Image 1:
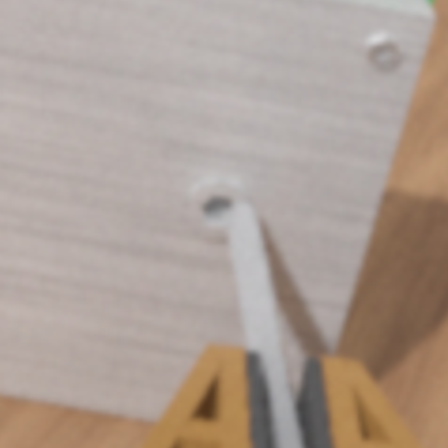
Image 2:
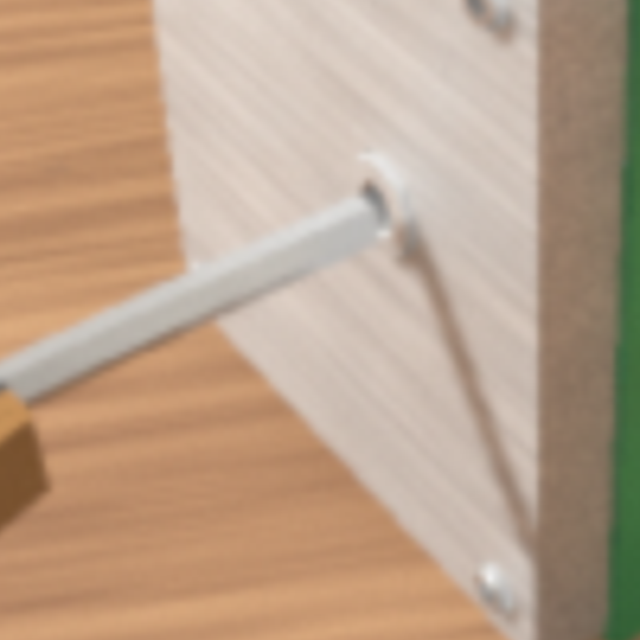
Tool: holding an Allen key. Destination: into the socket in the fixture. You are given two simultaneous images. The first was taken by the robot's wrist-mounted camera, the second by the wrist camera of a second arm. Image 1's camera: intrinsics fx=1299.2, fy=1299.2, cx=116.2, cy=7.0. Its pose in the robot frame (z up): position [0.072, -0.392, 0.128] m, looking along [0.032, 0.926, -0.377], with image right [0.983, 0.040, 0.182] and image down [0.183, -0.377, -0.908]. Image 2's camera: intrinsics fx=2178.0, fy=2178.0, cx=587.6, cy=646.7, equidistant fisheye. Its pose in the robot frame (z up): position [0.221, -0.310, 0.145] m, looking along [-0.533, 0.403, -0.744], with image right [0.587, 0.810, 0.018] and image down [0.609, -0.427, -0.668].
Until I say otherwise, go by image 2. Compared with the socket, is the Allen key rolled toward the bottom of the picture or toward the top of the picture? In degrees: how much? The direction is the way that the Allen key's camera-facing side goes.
Can't tell exactly from this view: somewhere between 11° up and 18° down. A closer look or another angle would help.
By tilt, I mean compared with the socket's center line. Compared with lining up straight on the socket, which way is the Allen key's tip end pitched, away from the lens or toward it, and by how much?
Away from the lens, 3°
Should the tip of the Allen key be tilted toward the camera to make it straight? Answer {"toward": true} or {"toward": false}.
{"toward": true}
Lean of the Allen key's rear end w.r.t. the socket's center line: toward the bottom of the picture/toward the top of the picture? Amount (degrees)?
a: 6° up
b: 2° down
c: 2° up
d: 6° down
b
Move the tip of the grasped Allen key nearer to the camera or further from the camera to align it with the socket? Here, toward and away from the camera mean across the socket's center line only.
further
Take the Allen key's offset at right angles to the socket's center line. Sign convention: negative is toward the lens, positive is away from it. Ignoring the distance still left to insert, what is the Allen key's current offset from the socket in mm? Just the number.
-3.0
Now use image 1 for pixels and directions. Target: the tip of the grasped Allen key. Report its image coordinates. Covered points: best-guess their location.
(240, 213)
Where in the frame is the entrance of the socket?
(218, 210)
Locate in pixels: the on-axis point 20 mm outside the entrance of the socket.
(223, 296)
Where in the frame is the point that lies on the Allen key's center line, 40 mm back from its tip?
(279, 414)
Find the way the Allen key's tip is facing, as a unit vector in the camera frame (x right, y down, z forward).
[-0.01, -0.38, 0.92]
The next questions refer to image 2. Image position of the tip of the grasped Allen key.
(369, 218)
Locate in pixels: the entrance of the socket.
(376, 208)
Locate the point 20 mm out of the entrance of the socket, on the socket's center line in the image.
(159, 298)
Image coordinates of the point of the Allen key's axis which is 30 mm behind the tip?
(41, 372)
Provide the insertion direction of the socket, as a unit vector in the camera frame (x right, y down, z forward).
[0.81, -0.43, 0.40]
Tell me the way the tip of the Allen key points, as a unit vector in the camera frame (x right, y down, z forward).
[0.78, -0.46, 0.43]
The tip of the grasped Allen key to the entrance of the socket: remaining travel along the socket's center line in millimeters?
2.2 mm
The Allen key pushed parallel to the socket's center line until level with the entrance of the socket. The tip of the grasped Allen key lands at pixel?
(393, 209)
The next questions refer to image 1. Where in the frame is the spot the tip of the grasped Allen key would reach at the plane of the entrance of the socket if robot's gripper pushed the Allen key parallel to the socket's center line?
(239, 205)
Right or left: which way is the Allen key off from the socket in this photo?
It's off to the right.
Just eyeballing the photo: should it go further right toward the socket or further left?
It should go further left.
